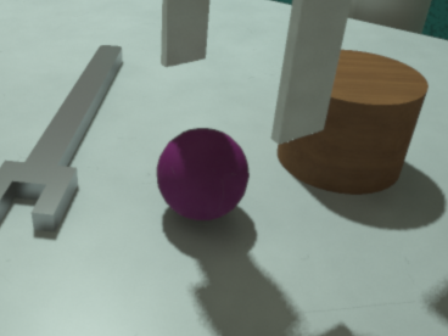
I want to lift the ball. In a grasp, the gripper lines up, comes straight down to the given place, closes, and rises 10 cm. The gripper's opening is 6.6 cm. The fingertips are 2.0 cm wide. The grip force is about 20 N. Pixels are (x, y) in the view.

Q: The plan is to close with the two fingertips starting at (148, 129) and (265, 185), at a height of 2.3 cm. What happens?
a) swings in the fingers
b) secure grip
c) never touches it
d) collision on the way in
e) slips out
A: b
